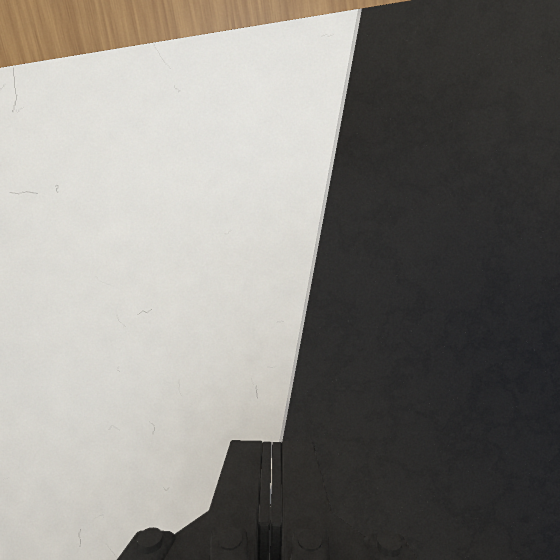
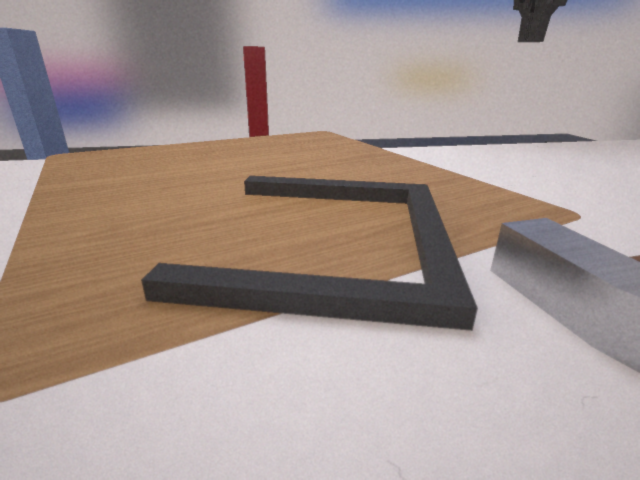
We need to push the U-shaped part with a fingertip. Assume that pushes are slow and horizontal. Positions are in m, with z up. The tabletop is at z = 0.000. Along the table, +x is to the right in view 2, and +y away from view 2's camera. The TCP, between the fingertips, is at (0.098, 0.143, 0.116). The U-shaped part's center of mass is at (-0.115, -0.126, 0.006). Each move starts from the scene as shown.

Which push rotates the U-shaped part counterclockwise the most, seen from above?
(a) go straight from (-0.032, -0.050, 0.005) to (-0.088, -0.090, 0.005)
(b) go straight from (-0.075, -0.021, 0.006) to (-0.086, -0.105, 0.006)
(a)

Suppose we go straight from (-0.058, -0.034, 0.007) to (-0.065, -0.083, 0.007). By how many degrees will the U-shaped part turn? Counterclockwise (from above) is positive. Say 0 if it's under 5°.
-11

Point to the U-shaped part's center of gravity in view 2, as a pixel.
(356, 229)

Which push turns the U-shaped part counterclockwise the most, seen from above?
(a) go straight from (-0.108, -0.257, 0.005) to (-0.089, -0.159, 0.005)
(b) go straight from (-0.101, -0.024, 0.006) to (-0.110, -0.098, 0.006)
(a)

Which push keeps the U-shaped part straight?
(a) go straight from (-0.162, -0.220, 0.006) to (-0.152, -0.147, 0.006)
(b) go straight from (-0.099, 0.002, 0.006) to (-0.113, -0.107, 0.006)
(b)

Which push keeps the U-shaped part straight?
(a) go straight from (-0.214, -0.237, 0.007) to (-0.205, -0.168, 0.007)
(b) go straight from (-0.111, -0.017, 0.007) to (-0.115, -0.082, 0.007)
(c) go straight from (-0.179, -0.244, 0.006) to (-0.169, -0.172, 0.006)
(b)
